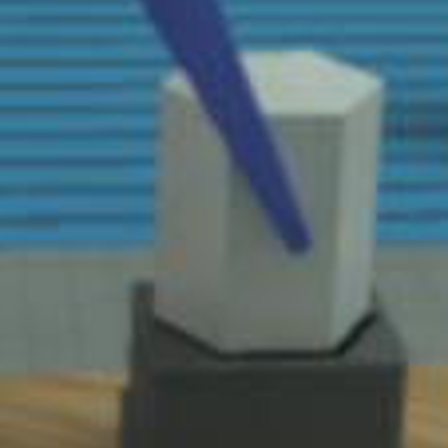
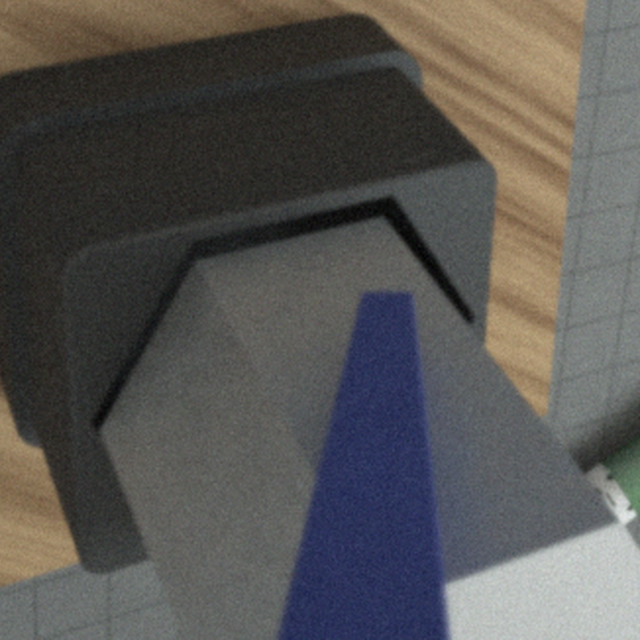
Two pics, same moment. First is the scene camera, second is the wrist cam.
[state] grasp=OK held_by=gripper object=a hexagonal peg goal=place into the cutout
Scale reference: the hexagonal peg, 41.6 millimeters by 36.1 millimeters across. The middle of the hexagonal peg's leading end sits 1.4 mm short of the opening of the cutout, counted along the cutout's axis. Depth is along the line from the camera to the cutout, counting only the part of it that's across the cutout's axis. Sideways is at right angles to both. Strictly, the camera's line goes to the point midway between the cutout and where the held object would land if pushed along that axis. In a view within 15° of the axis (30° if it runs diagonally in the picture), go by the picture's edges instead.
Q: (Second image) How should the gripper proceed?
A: It's lined up and straight, so push it straight in.
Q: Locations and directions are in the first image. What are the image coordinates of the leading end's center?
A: [261, 312]
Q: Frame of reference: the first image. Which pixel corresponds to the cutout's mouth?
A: [266, 318]
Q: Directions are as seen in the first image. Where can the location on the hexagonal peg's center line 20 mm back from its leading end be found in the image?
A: [266, 216]
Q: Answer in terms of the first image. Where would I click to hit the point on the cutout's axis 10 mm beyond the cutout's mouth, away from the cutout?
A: [268, 271]
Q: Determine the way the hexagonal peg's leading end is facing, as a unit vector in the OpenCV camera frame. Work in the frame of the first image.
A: [-0.02, 0.90, 0.43]
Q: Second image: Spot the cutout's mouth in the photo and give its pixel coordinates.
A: [294, 367]
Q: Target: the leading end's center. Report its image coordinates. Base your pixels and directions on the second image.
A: [290, 377]
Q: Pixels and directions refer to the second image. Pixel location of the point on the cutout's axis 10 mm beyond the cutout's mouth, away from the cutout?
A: [329, 425]
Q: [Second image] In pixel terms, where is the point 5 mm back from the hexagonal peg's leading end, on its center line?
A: [307, 406]
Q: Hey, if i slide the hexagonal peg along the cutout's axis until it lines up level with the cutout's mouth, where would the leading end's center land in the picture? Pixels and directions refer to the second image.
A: [285, 369]
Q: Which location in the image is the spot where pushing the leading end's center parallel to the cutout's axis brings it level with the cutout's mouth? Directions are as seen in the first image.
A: [261, 318]
